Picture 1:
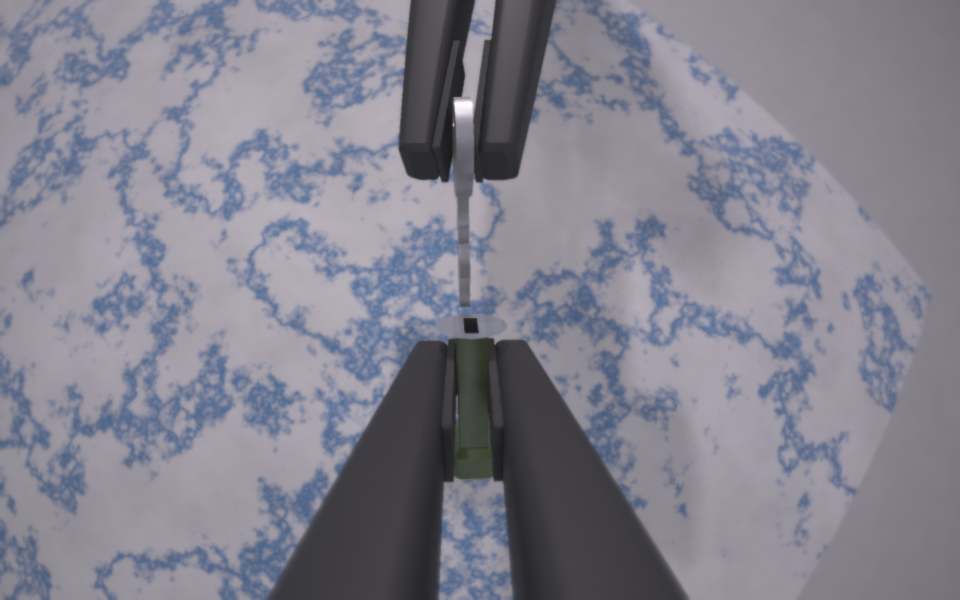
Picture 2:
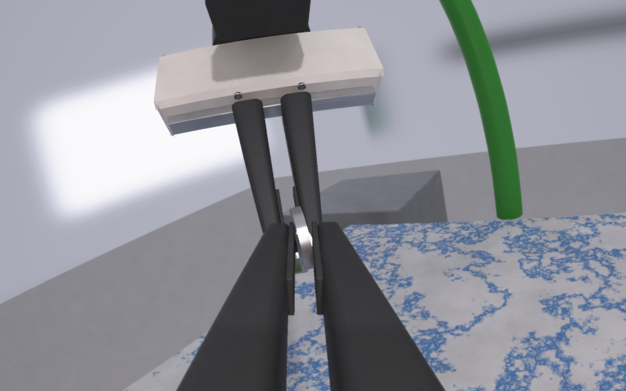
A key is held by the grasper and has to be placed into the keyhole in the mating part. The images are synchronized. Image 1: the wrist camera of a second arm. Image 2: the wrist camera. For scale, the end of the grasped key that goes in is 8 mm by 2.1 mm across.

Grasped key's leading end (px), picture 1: (464,304)
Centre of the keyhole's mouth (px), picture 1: (471,325)
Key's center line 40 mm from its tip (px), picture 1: (461,112)
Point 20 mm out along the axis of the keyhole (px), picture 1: (469,223)
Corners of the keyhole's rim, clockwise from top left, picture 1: (463,318), (477,318), (479,333), (464,333)
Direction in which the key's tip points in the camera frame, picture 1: [0.01, 0.94, 0.35]
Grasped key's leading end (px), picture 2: (303,265)
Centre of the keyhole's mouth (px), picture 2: (295,242)
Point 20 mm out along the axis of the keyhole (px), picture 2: (294,227)
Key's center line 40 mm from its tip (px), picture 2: (301,230)
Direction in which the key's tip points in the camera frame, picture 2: [-0.02, 0.44, 0.90]
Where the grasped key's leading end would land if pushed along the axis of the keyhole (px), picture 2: (303,265)
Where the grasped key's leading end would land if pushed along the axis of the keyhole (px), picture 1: (464,309)
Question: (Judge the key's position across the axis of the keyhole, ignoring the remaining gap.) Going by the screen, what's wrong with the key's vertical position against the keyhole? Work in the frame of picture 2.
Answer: It's low
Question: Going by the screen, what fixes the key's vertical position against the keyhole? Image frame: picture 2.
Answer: Bring it higher
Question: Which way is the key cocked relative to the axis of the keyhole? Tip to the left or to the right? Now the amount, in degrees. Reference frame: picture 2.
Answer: Right, 1°
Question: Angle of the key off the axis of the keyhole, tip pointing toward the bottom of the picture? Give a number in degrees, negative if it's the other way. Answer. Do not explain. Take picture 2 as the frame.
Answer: 3
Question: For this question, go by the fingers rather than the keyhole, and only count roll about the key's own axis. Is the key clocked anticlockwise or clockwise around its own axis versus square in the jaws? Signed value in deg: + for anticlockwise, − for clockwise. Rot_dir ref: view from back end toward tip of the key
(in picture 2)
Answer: 13
